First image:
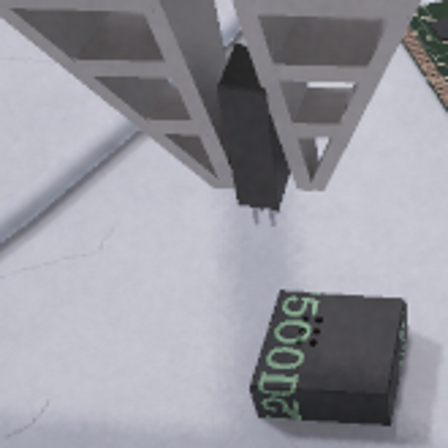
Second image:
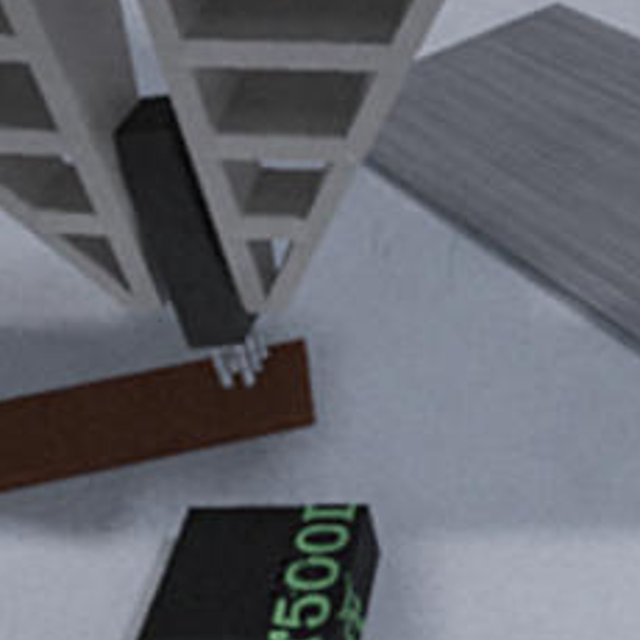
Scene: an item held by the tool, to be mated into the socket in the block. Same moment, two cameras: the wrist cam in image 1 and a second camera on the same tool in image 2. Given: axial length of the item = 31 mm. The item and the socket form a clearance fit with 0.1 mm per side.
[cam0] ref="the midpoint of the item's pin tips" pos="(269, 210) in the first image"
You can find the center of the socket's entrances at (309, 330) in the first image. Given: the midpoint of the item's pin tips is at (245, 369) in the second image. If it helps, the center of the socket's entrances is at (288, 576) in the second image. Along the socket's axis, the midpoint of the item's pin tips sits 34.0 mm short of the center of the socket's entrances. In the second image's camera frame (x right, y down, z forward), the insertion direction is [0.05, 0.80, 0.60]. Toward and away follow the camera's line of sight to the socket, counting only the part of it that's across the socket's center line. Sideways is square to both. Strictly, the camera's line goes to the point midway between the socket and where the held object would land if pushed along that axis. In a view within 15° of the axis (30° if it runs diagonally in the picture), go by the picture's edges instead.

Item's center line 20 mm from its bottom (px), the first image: (257, 125)
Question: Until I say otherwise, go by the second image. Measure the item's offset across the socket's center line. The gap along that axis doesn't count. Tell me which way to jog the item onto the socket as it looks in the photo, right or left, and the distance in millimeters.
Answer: Left, 2.4 millimeters
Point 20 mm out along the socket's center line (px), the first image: (295, 263)
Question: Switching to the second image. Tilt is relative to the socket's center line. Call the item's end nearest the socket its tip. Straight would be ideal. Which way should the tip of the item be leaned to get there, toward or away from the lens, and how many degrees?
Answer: Away from the lens, 6°
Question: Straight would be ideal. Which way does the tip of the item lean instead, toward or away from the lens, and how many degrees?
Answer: Toward the lens, 6°
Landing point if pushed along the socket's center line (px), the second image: (307, 570)
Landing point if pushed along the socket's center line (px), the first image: (296, 333)
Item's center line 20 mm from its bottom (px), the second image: (188, 212)
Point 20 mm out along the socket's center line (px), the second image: (252, 464)
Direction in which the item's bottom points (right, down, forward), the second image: [0.13, 0.84, 0.53]
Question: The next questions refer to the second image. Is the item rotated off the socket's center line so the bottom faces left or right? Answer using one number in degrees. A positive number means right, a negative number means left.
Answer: 2
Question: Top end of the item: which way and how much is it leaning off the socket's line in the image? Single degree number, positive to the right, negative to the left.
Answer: -2°
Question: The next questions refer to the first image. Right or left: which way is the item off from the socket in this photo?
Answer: It's off to the left.
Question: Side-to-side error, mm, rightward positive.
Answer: -2.4 mm
